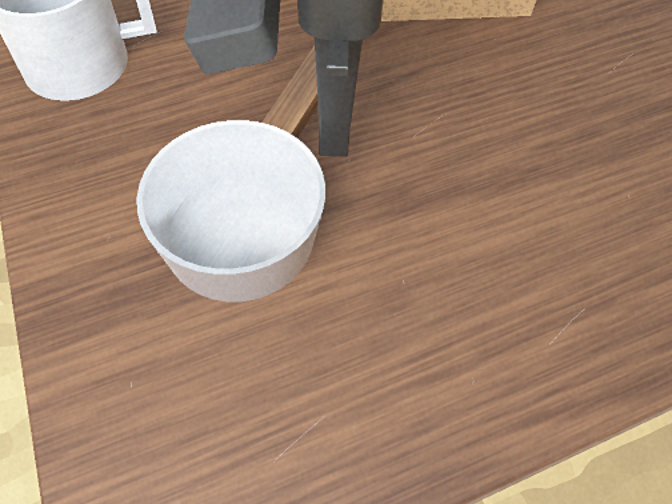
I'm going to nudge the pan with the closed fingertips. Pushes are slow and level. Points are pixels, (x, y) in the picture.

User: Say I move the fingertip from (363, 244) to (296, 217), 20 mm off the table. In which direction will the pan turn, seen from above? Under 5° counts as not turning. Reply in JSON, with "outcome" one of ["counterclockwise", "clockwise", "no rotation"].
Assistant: {"outcome": "no rotation"}
